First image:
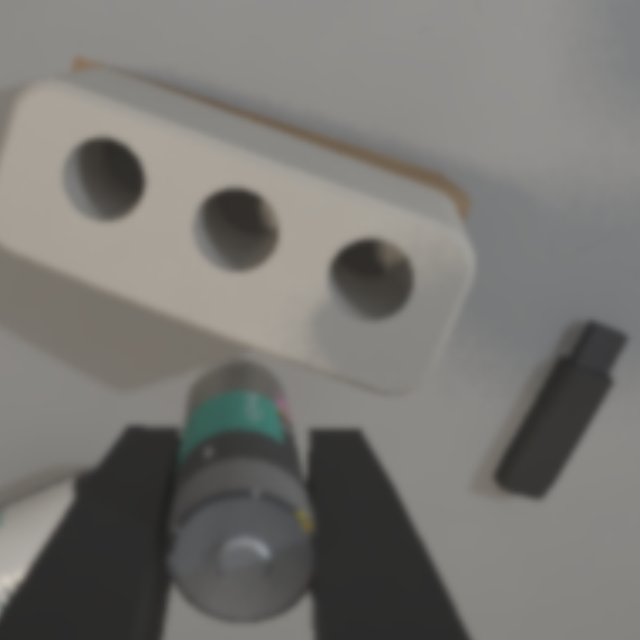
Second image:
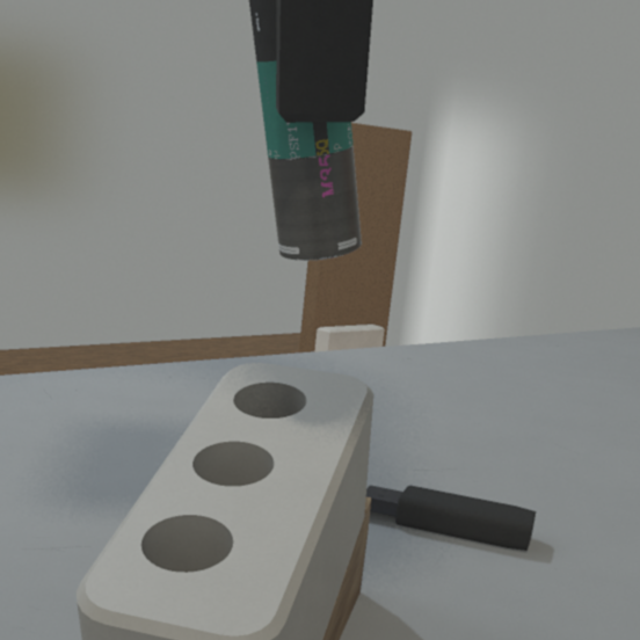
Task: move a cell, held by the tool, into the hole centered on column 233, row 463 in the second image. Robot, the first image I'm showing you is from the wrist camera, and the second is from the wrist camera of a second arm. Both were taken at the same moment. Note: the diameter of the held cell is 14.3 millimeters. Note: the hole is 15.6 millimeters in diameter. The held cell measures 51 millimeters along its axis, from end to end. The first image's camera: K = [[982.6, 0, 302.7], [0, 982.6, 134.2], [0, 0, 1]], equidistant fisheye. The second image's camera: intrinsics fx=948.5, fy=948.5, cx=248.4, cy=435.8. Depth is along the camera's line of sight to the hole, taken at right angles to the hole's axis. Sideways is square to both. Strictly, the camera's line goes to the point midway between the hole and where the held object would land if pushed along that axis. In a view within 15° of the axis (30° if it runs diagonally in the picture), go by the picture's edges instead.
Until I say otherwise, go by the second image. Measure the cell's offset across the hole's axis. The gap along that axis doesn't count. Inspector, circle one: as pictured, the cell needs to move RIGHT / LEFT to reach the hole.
Left

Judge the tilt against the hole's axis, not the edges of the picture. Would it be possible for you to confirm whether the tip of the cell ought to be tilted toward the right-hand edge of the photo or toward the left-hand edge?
It ought to be tilted toward the left-hand edge.

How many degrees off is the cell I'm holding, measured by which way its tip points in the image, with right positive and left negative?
7.7°

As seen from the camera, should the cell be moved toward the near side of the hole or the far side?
near

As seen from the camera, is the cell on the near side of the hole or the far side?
far

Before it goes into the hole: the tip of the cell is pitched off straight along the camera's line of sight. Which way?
Toward the lens

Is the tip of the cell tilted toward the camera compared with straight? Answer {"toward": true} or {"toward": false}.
{"toward": true}
